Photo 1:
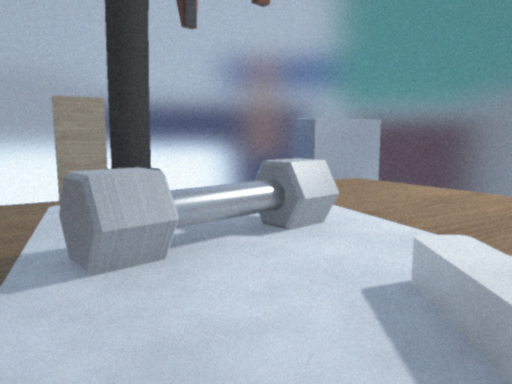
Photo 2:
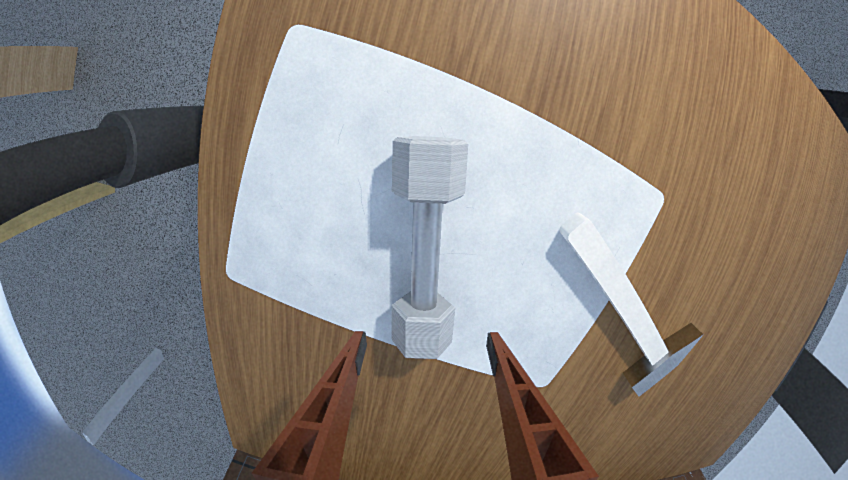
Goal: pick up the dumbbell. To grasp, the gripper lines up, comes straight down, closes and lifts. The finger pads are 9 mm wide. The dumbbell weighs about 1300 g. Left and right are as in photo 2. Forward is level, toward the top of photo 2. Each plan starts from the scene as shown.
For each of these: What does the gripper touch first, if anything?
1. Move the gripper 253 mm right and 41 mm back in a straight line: Nothing
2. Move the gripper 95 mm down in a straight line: Nothing
